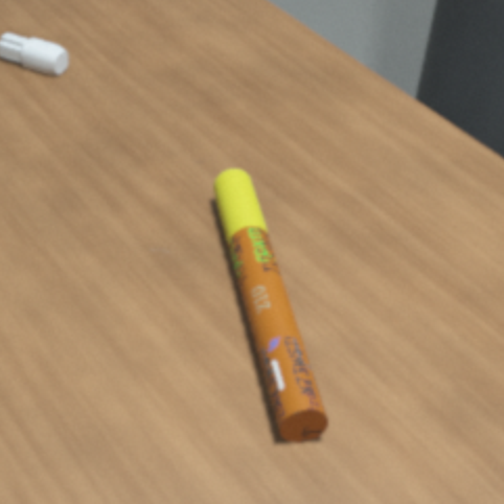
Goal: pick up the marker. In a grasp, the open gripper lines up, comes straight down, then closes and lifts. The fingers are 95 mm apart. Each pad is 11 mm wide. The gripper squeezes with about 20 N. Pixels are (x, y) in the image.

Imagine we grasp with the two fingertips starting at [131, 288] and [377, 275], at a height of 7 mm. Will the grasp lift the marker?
Yes
